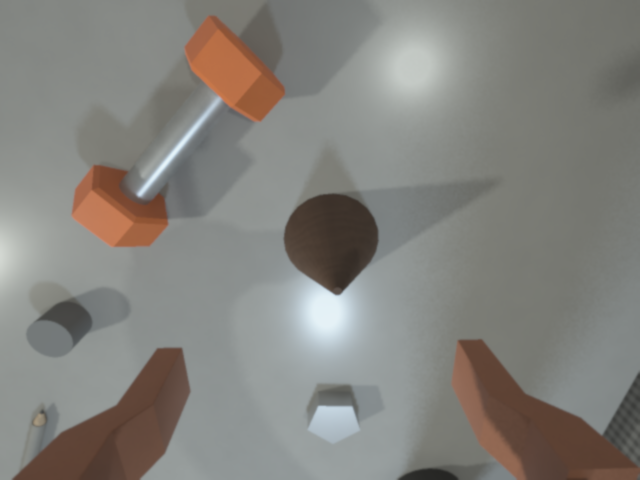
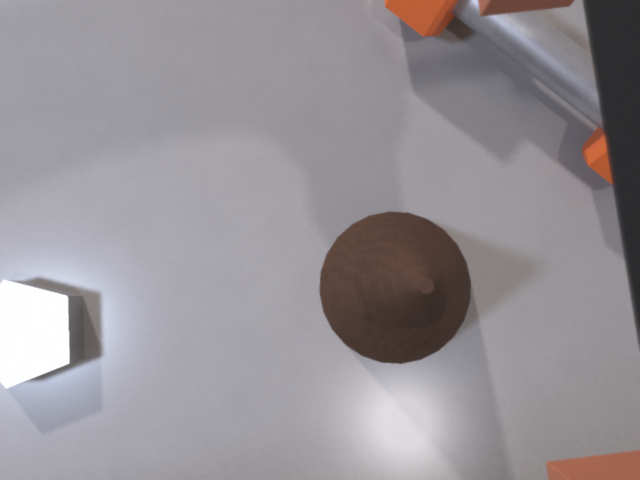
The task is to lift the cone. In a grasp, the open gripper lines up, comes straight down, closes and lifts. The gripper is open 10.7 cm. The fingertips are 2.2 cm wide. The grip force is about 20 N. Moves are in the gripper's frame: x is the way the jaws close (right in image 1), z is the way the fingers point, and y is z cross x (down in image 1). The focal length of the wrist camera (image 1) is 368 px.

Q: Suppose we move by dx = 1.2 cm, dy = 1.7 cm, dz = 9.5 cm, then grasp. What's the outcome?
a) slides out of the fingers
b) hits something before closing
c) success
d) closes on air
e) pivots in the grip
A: c

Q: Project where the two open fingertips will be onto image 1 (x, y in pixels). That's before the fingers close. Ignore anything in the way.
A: [255, 288] and [418, 284]

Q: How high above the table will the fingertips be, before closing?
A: 8.3 cm
